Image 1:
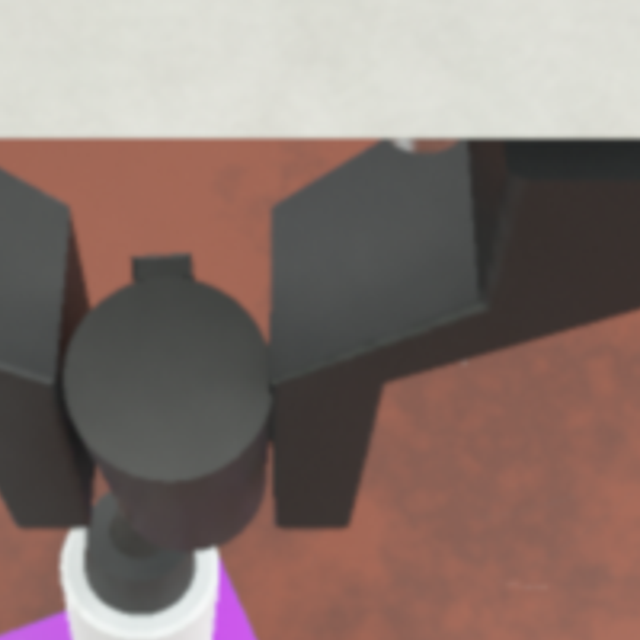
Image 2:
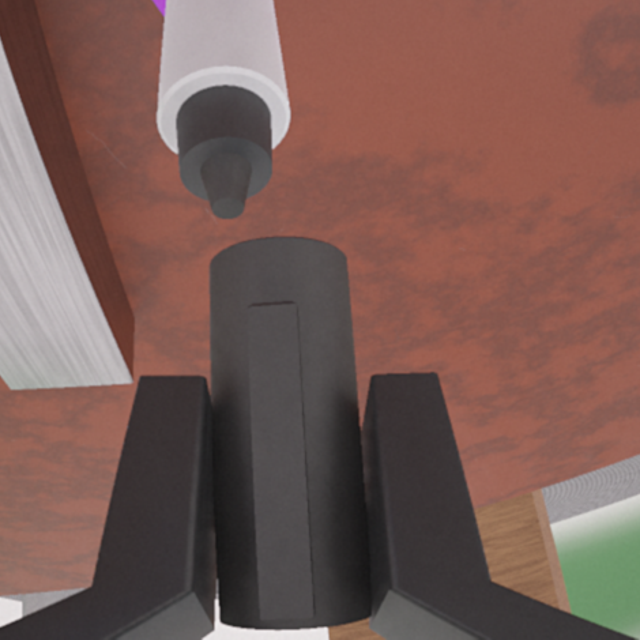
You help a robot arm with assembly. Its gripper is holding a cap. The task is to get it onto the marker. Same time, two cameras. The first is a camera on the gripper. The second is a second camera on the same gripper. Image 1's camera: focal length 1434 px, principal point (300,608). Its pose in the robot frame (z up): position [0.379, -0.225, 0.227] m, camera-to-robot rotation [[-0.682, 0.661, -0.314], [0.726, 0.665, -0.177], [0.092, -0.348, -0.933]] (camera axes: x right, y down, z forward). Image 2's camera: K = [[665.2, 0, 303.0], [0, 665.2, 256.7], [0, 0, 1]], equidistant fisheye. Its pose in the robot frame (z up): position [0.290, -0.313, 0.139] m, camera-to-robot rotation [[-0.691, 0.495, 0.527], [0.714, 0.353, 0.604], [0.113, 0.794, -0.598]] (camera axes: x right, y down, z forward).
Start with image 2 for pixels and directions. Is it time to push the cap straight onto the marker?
No. Swing the cap's tail end 3° right and 15° closer to the camera, pivoting on its leading end. Move the cap 5.4 mm left. Then push it straight on.
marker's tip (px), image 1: (138,507)
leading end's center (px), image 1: (189,476)
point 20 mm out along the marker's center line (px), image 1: (135,420)
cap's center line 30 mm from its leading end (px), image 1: (175,406)
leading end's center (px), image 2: (278,263)
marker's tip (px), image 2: (228,208)
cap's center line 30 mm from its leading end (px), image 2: (291,533)
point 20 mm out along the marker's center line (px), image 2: (236,353)
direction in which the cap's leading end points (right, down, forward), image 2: [-0.05, -0.92, 0.38]
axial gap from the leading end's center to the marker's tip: 8.7 mm
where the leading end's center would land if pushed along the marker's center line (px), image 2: (272,206)
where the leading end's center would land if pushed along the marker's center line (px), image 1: (188,511)
